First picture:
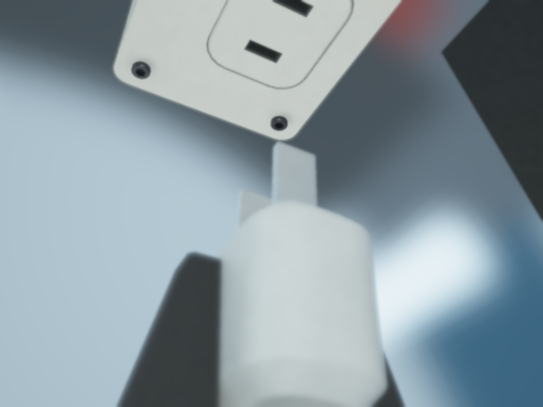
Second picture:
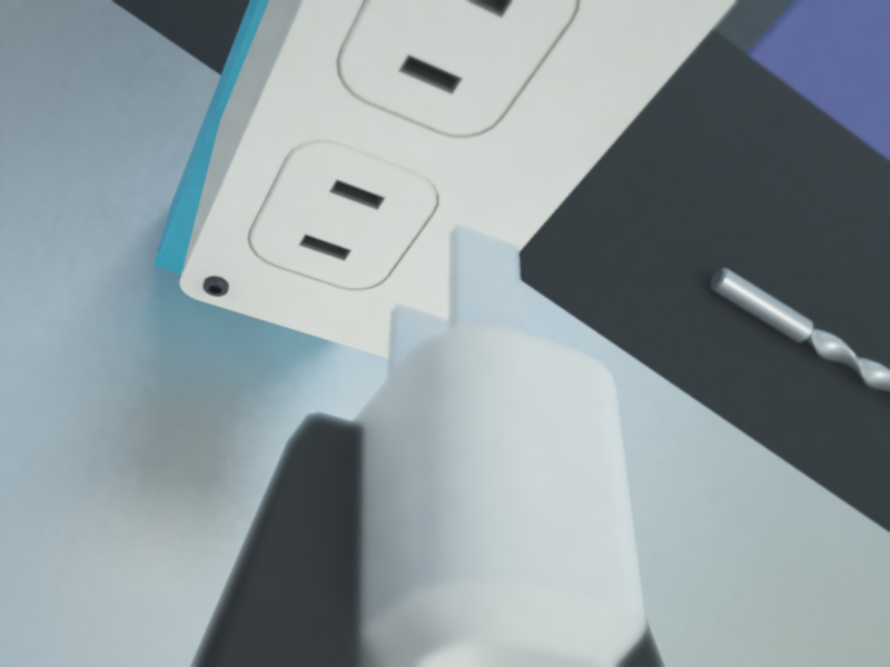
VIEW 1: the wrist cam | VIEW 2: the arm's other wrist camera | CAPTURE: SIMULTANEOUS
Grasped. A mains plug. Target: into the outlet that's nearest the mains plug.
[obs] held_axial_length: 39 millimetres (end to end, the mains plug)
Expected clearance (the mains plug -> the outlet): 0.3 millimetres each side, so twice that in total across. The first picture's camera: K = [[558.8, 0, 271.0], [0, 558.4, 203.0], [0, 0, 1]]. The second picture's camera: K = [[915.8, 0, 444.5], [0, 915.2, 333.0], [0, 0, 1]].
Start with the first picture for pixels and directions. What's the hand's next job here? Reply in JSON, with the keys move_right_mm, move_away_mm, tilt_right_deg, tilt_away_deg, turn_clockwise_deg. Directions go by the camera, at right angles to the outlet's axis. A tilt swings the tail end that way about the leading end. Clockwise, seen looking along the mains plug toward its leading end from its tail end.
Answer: {"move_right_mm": 0.1, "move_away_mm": 0.2, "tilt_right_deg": 0, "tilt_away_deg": 0, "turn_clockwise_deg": 0}
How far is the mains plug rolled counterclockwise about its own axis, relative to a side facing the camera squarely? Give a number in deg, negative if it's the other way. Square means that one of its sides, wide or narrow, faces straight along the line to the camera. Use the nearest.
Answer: -27
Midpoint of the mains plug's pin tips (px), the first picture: (274, 173)
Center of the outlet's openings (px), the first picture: (277, 28)
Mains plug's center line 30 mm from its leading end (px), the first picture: (270, 354)
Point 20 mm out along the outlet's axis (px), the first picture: (276, 96)
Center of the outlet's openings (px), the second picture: (454, 36)
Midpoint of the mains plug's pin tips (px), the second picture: (451, 277)
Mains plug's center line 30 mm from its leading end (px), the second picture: (450, 576)
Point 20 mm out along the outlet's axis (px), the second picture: (452, 146)
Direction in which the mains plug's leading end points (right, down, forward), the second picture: [0.01, -0.80, 0.60]
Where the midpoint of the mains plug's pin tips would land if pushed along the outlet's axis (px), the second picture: (454, 37)
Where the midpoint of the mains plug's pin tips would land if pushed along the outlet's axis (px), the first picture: (277, 27)
